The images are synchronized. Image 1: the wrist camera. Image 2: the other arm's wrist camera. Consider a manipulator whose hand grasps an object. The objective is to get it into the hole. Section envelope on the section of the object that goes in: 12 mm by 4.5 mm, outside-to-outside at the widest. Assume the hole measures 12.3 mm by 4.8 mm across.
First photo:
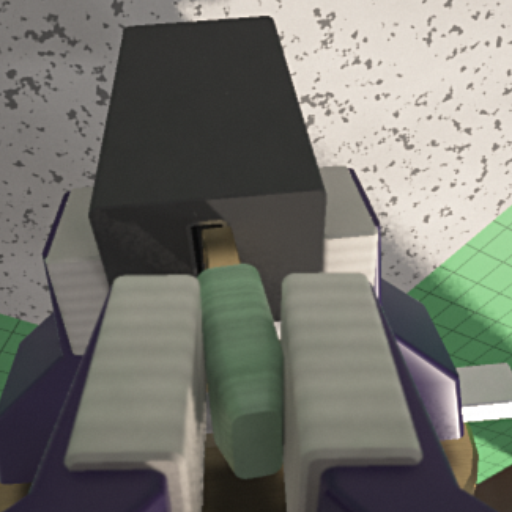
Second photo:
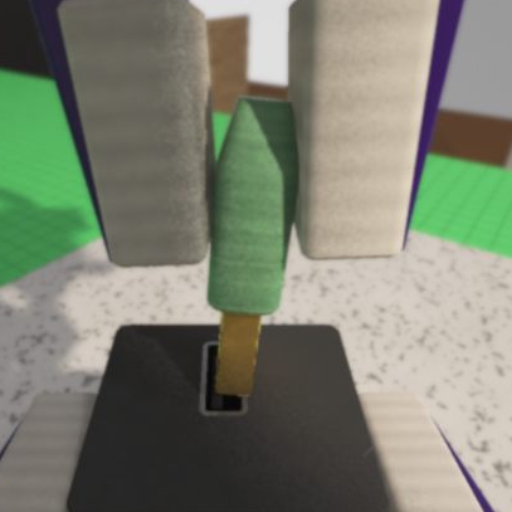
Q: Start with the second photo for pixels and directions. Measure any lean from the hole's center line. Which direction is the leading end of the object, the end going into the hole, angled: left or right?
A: left
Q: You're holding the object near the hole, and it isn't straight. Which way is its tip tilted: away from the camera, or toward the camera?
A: toward
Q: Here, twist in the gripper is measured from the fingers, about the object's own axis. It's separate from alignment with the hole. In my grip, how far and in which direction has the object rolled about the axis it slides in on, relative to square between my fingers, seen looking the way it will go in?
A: 2° counterclockwise
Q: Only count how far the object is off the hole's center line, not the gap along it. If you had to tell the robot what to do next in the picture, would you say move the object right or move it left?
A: I'd say move it left.
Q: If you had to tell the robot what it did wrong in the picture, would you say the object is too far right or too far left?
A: I'd say it's too far right.
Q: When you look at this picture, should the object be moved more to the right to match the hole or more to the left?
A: left
